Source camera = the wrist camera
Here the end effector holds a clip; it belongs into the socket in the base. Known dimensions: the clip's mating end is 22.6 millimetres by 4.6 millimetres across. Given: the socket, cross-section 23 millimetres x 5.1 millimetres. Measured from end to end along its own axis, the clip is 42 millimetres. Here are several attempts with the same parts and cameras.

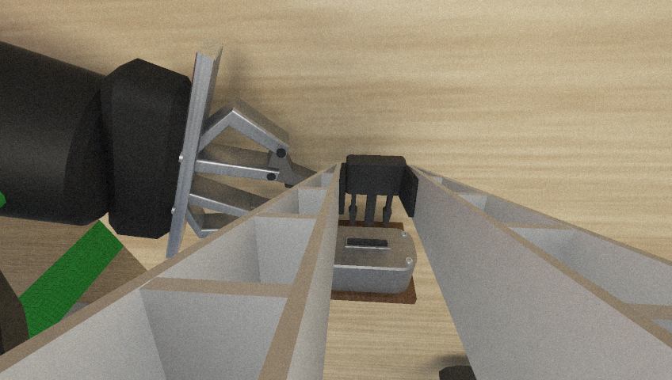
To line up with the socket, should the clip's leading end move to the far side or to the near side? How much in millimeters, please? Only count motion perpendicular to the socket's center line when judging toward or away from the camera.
4 mm to the near side

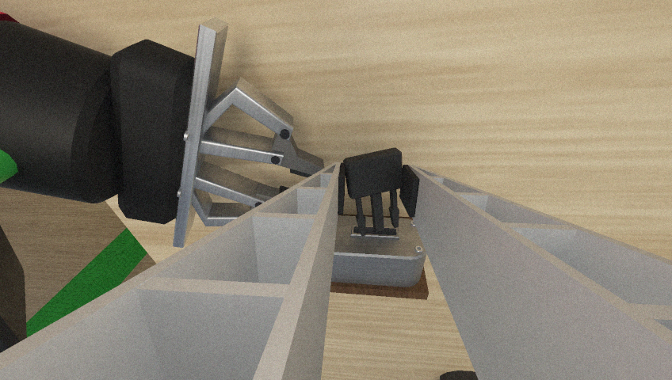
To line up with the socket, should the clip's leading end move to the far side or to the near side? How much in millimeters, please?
1 mm to the far side

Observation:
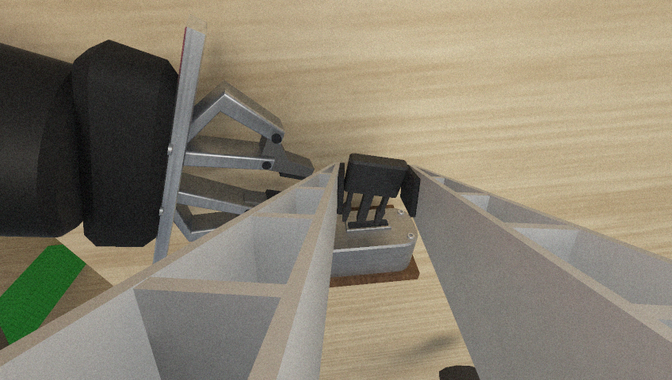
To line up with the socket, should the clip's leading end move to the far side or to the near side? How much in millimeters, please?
2 mm to the far side

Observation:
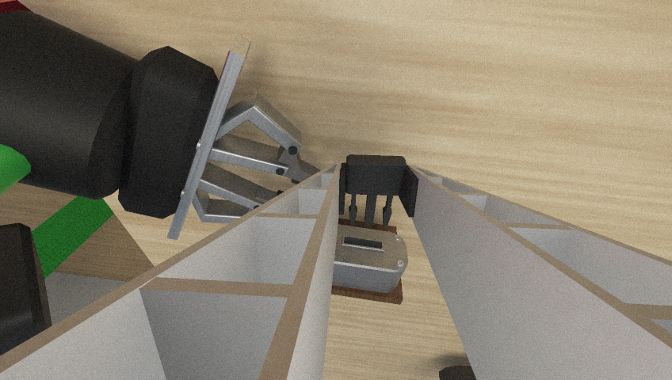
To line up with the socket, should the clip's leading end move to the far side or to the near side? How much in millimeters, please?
0 mm
